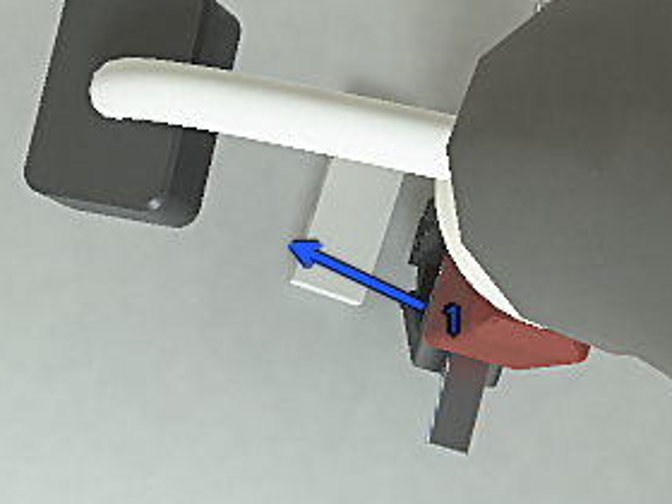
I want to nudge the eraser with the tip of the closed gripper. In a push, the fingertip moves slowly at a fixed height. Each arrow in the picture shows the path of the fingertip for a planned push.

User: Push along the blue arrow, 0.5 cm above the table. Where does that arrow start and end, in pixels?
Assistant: From (420, 305) to (295, 246)

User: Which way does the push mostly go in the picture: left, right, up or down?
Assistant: left

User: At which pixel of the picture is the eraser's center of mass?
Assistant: (352, 208)

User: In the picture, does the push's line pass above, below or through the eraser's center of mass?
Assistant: Below it

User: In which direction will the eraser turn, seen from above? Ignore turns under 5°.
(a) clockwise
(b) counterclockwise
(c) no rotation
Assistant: a
